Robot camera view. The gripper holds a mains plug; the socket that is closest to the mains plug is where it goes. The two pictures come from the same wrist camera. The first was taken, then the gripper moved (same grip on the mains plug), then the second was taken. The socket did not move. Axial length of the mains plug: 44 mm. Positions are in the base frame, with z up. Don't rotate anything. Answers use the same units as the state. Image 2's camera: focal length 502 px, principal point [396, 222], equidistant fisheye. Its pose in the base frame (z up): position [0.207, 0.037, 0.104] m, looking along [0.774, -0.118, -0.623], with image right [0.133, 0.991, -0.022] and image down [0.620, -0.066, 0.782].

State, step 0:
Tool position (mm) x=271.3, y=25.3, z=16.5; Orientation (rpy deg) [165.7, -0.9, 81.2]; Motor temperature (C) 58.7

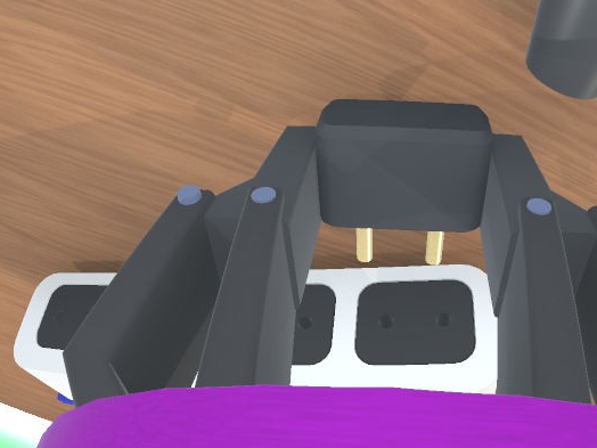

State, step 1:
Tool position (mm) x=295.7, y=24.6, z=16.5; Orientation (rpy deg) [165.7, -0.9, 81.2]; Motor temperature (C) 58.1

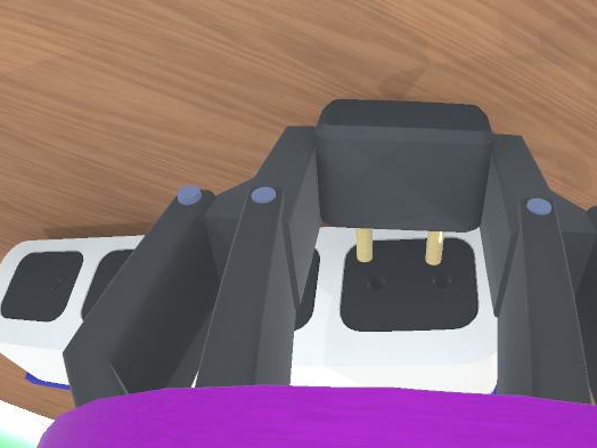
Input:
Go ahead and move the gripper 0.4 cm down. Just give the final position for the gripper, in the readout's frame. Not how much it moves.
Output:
x=295.7, y=24.6, z=12.5
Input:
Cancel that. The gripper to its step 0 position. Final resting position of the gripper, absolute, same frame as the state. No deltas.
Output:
x=271.3, y=25.3, z=16.5
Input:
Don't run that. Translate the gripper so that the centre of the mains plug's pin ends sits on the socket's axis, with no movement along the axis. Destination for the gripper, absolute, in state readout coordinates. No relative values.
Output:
x=295.8, y=26.7, z=18.8
